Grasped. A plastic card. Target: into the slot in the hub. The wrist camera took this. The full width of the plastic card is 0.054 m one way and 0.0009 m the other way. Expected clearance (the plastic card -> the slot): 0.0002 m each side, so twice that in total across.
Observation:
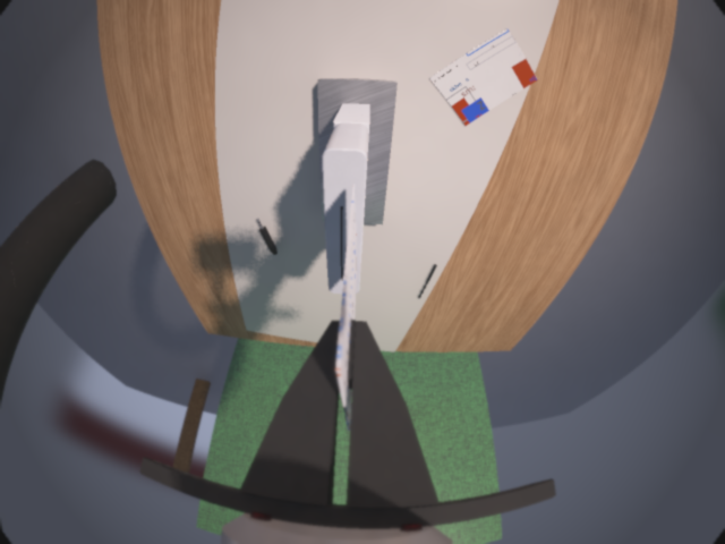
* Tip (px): (355, 233)
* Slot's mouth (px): (341, 247)

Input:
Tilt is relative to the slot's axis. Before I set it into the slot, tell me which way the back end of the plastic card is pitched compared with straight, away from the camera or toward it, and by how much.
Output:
Toward the camera by 1.8°

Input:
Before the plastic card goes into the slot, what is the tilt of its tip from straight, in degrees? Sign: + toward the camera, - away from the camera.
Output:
-1.8°

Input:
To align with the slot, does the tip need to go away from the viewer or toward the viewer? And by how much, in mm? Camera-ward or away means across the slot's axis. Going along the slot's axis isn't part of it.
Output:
17.6 mm away
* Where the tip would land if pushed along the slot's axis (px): (356, 223)

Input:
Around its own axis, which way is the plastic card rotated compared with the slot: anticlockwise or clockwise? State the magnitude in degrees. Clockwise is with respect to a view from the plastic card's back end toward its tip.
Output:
2.7 degrees anticlockwise
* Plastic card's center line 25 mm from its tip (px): (353, 267)

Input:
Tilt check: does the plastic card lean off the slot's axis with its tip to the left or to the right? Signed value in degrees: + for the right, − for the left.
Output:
-0.4
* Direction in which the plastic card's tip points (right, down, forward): [0.02, -0.69, 0.72]
